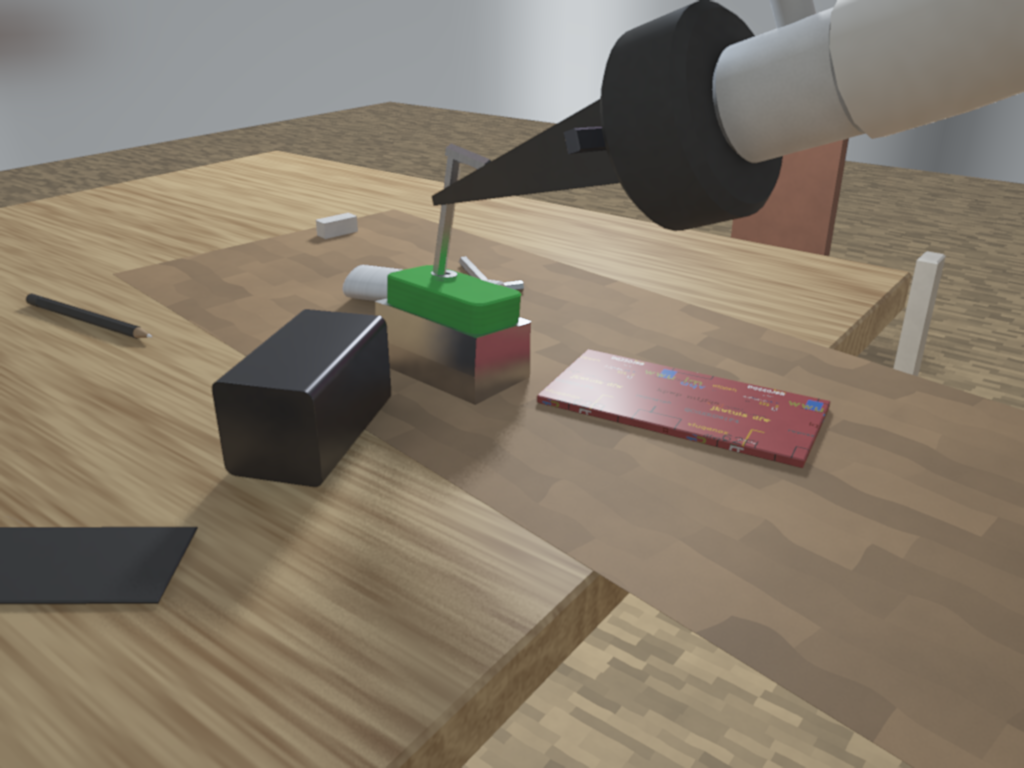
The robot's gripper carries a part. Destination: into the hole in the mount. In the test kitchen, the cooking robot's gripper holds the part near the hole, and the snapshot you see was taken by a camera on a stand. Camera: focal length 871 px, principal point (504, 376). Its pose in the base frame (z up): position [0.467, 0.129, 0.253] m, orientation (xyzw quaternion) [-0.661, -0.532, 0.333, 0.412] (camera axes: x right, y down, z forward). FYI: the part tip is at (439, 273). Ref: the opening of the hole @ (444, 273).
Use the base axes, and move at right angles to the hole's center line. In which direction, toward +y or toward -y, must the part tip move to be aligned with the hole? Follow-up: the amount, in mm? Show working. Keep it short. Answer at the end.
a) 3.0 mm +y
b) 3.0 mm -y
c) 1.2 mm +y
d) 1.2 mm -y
Move to the right ≈ 2.7 mm, along [0.16, 0.98, -0.07]
Move further from the camera ≈ 2.4 mm, along [-0.99, 0.16, -0.07]
y: 2.7 × 0.98 + 2.4 × 0.16 = 3.0 mm
Final answer: a
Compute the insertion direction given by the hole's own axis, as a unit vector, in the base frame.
[0.06, -0.08, -1.00]
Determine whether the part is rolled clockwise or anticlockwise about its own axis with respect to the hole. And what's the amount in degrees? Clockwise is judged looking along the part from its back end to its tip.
Can't tell exactly from this view: probably between 20° clockwise and 13° anticlockwise. A closer look or another angle would help.
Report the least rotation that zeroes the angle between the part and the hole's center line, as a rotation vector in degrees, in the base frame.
[4, -8, 1]
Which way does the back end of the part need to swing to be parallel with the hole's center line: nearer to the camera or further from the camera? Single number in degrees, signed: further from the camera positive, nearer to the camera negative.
7
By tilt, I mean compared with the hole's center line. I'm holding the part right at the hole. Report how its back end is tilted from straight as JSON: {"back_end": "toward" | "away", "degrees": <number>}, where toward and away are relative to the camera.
{"back_end": "toward", "degrees": 7}
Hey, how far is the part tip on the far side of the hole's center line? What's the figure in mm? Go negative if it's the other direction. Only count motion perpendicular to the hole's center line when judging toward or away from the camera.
-2.4
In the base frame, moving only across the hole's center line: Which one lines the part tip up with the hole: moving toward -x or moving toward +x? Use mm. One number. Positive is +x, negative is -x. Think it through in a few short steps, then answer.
Move to the right ≈ 2.7 mm, along [0.16, 0.98, -0.07]
Move further from the camera ≈ 2.4 mm, along [-0.99, 0.16, -0.07]
x: 2.7 × 0.16 + 2.4 × -0.99 = -1.9 mm
Final answer: -1.9
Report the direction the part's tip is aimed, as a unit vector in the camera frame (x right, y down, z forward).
[-0.16, 0.86, 0.48]
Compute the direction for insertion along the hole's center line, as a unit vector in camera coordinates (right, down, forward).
[-0.06, 0.93, 0.37]
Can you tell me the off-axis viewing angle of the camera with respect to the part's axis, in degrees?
67°
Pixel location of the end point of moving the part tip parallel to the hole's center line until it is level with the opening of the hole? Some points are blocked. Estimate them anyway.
(439, 274)
